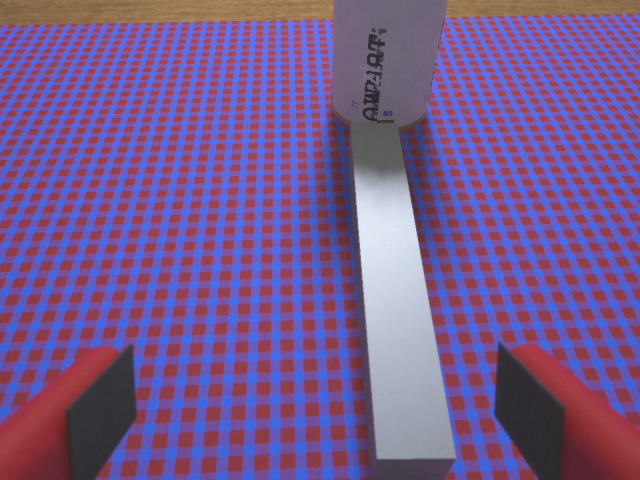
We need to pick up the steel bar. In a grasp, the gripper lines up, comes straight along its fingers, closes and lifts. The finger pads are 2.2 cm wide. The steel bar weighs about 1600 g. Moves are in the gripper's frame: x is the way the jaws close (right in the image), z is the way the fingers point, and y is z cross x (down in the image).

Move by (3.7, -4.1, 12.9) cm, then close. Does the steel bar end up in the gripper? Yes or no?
No
